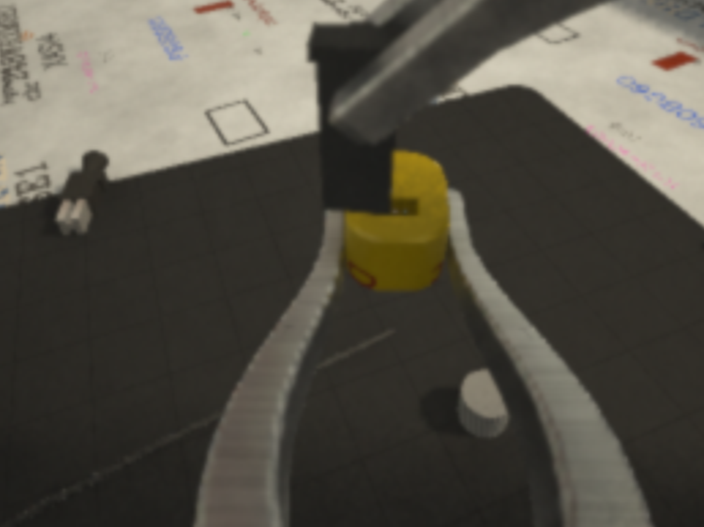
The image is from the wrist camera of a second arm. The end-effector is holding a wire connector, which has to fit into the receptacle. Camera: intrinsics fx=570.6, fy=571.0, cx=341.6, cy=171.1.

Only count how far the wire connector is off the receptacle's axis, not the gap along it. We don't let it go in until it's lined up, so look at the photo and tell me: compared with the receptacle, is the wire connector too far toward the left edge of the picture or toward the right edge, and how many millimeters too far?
Toward the left edge, 6 mm

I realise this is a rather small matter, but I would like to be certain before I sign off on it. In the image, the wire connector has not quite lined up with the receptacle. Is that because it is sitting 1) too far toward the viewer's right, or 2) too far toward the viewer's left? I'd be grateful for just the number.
2

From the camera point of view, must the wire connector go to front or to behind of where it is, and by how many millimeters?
To behind, 25 mm

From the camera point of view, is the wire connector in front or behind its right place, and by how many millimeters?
In front, 25 mm

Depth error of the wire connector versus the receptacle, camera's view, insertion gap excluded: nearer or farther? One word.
nearer
